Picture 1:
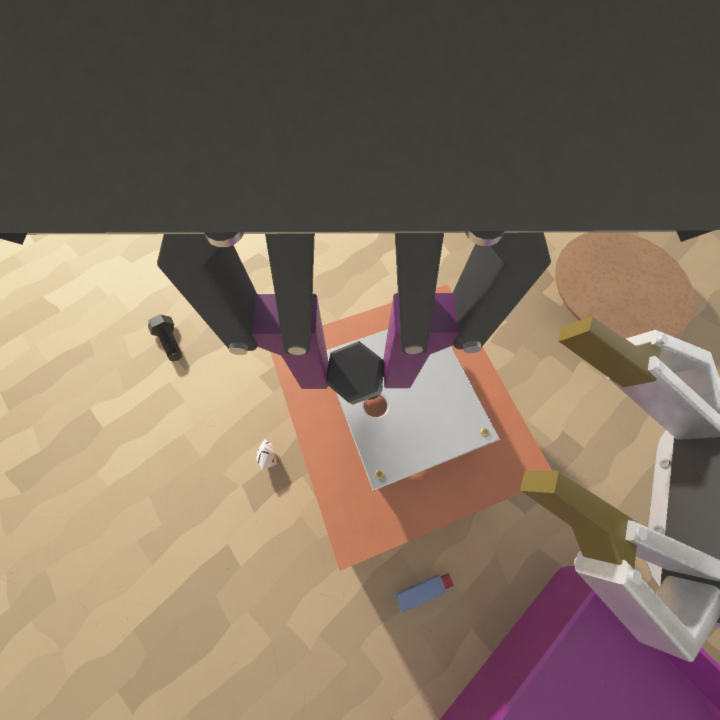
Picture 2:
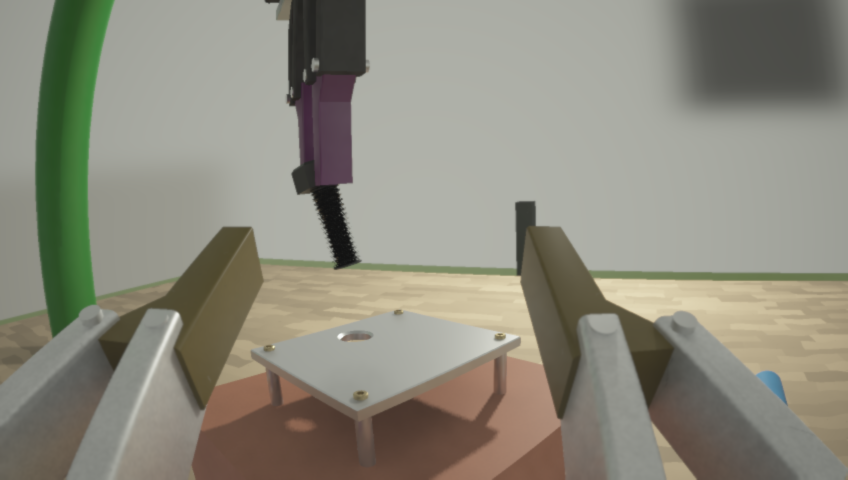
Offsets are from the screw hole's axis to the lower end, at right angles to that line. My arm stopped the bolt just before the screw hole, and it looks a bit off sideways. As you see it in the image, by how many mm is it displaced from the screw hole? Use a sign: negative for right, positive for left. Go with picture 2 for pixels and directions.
+1 mm
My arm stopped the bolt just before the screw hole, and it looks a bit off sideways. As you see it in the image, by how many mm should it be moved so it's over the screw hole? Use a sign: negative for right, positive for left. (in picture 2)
-1 mm
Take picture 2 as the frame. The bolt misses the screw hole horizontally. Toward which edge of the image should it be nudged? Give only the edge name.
right
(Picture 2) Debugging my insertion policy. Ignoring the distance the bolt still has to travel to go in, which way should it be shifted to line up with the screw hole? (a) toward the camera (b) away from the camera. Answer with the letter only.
a
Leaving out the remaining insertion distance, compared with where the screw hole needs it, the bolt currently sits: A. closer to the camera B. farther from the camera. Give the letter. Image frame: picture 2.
B
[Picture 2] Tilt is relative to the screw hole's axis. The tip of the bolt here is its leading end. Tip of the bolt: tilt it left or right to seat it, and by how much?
Left by 14°
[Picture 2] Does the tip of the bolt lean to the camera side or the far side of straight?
It leans to the camera side, by 7°.
